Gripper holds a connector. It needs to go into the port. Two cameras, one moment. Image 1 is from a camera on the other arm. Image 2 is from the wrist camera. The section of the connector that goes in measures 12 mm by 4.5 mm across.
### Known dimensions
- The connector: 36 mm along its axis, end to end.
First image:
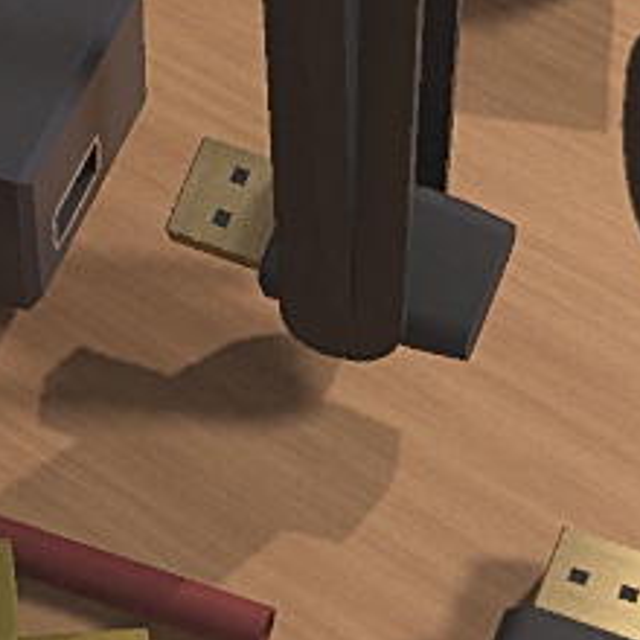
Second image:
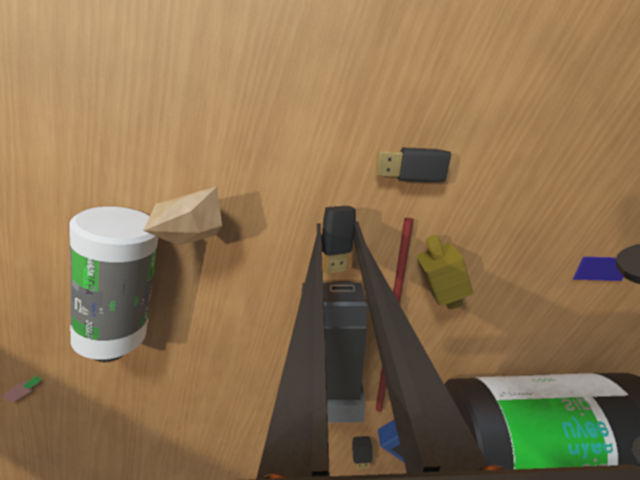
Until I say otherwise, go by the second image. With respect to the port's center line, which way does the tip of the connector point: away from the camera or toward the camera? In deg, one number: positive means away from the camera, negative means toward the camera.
-2

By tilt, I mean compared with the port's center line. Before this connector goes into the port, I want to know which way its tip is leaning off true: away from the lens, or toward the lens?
Toward the lens

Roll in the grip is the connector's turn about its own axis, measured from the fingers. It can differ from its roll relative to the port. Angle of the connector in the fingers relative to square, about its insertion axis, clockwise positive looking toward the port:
-24°

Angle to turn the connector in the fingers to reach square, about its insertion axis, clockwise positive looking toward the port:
+24°

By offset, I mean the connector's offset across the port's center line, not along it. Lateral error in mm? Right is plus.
-5 mm

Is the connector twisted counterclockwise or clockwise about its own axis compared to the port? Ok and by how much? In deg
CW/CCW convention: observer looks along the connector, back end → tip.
Counterclockwise, 24°

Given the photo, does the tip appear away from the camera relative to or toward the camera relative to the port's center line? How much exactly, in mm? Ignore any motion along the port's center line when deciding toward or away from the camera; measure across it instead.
Toward, 1 mm

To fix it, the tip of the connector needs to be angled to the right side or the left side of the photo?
It needs to be angled to the right side.

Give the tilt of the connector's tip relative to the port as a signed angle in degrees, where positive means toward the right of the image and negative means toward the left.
-3°

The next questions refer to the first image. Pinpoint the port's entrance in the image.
[76, 192]

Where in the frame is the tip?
[186, 187]

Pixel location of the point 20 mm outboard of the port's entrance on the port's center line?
[243, 237]

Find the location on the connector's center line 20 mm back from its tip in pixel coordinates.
[352, 245]

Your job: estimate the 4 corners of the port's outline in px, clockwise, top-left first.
[96, 140], [97, 168], [57, 245], [55, 216]

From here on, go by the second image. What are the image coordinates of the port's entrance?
[342, 288]

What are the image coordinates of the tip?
[334, 270]

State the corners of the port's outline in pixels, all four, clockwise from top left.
[331, 285], [352, 285], [353, 290], [331, 290]

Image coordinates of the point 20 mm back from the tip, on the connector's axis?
[337, 237]

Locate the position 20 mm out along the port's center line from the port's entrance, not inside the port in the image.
[343, 257]

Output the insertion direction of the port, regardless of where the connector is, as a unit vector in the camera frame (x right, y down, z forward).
[-0.01, 0.90, 0.43]

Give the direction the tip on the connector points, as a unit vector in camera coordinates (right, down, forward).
[-0.07, 0.92, 0.39]

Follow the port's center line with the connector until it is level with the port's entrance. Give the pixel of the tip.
[333, 288]

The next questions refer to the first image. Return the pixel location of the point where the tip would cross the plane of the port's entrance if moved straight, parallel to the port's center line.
[92, 162]
